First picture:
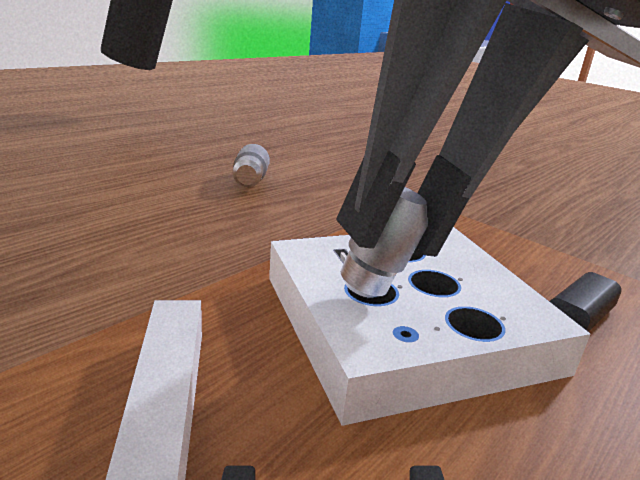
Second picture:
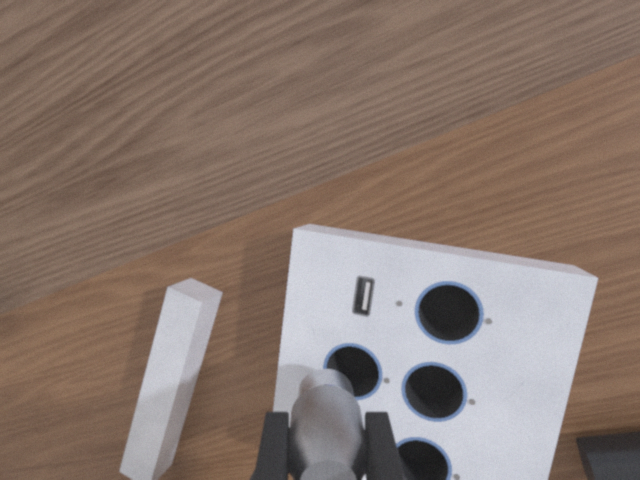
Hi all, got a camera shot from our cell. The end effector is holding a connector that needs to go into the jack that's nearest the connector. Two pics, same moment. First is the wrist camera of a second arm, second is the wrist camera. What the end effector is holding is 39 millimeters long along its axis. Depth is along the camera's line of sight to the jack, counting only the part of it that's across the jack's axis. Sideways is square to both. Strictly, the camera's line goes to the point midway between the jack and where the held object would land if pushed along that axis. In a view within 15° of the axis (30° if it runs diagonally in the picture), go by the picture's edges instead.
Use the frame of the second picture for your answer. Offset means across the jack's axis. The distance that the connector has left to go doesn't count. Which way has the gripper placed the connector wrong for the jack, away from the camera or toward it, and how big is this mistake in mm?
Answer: Away from the camera, 7.0 mm.
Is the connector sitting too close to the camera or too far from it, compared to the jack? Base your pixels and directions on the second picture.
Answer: Too far
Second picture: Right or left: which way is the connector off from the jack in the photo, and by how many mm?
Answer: Left, 6.0 mm
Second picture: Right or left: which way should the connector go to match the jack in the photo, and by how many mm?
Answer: Right, 6.0 mm
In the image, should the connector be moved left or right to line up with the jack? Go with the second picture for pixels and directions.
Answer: Right
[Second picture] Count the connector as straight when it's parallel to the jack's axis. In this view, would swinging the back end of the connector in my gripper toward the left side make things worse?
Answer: No
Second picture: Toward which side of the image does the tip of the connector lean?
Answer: Left
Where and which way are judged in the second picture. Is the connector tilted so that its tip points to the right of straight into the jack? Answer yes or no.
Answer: no
